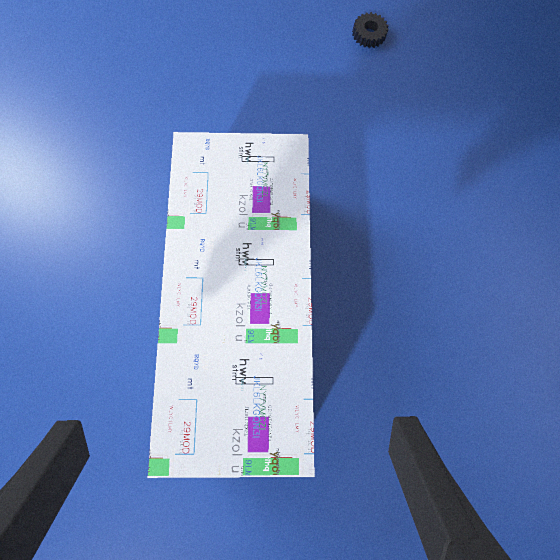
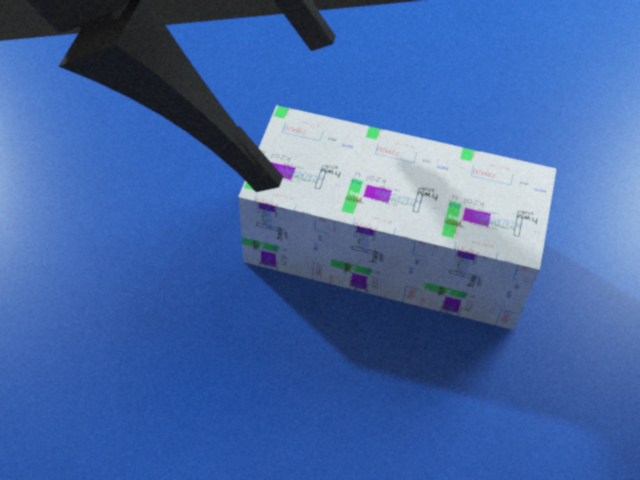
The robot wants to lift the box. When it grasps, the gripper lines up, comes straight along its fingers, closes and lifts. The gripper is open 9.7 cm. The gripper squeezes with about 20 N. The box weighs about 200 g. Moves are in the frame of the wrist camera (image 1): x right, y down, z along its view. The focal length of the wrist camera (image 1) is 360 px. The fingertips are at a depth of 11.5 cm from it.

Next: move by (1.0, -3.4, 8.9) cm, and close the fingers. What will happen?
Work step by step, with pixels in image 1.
Open fingertips: (189, 308) and (360, 307)
Their height above the table: 3.6 cm
Way in: a finger hits the box at (158, 363).
Answer: A finger hits the box on the way in.

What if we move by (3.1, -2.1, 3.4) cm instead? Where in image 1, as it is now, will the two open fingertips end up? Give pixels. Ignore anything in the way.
(207, 351) and (440, 349)

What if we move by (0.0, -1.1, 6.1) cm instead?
(153, 359) and (352, 358)
